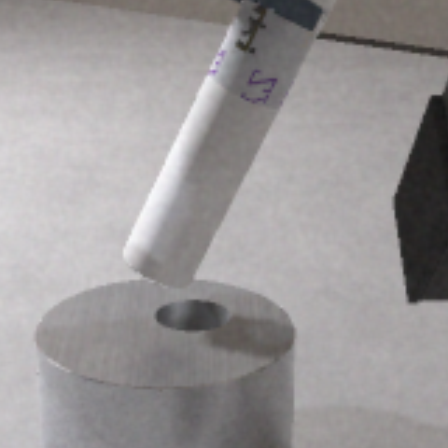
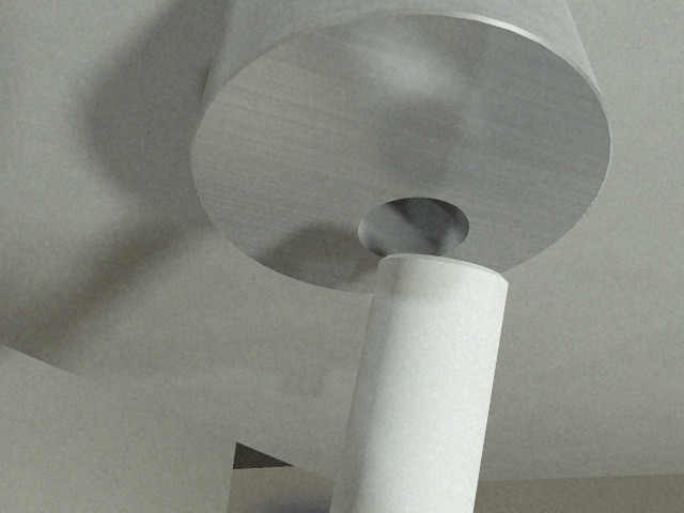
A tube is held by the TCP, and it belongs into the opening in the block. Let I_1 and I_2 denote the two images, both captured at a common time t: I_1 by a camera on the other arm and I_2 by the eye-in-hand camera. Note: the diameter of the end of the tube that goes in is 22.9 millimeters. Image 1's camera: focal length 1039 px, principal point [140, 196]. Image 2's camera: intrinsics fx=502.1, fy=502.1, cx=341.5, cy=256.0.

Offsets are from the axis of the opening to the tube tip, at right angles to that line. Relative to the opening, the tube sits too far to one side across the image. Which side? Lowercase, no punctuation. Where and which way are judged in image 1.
left
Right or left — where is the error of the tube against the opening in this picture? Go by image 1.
Left
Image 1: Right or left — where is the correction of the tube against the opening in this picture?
Right
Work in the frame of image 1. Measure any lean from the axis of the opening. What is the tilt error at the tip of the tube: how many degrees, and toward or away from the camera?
4° away from the camera
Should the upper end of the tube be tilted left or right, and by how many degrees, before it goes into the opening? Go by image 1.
Left, 25 degrees
